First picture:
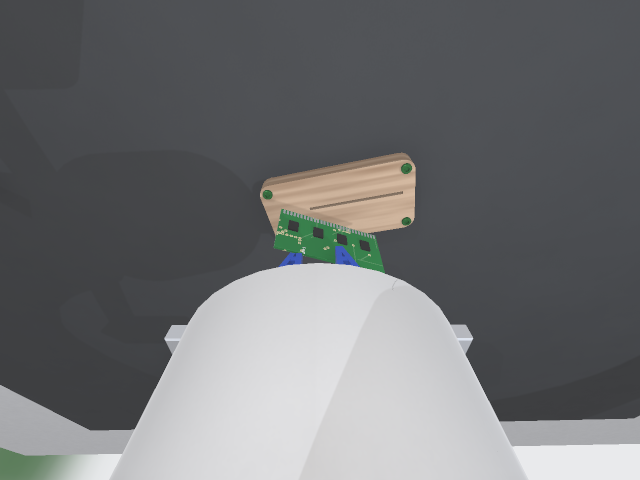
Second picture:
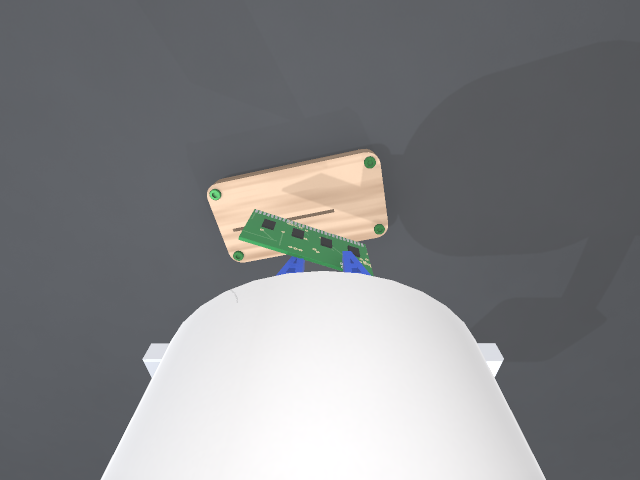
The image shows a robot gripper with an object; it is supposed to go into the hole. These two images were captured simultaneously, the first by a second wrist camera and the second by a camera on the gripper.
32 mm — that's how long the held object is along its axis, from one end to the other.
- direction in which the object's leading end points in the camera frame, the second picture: [0.00, -0.45, 0.89]
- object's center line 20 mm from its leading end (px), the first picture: x=330, y=245
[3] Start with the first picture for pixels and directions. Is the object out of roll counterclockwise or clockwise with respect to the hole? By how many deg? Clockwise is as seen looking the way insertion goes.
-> 31° clockwise
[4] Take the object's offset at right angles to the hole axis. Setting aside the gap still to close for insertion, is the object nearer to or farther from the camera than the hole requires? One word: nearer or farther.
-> farther
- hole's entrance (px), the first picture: x=355, y=200
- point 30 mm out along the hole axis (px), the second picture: x=275, y=244
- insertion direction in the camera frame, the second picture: [0.00, -0.45, 0.90]
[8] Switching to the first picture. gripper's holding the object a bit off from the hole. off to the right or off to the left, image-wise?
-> to the left
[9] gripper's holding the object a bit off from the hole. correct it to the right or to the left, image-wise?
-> to the right
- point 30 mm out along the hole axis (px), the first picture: x=361, y=229
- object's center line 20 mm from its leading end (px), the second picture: x=309, y=246
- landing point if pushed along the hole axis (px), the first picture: x=328, y=205
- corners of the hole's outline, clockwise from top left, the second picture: x=233, y=228, x=332, y=209, x=333, y=212, x=234, y=231
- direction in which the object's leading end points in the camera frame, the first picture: [0.00, -0.64, 0.77]
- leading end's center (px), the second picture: x=311, y=228
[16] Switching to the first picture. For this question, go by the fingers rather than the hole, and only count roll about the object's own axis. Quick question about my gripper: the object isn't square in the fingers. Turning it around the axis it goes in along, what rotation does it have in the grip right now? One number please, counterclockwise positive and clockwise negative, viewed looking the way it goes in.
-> -19°
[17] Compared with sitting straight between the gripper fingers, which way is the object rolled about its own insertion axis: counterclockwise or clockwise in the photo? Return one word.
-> clockwise
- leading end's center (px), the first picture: x=329, y=223
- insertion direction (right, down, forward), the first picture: [0.00, -0.64, 0.77]
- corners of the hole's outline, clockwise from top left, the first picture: x=310, y=207, x=401, y=191, x=401, y=194, x=311, y=210
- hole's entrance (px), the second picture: x=282, y=220
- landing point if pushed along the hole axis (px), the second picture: x=312, y=214
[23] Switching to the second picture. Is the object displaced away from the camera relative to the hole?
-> No
